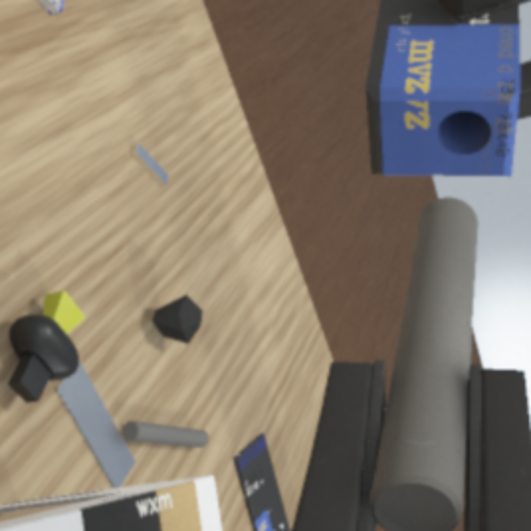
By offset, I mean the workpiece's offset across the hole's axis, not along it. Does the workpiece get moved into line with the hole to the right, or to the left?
right

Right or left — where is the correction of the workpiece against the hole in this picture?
Right

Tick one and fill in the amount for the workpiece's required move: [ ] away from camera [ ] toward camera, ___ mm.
Away from camera, 3.6 mm

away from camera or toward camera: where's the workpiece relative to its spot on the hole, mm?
toward camera, 3.6 mm

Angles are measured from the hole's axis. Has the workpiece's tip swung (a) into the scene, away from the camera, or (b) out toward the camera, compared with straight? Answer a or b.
a

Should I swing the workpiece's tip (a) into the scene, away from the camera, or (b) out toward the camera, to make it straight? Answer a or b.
b
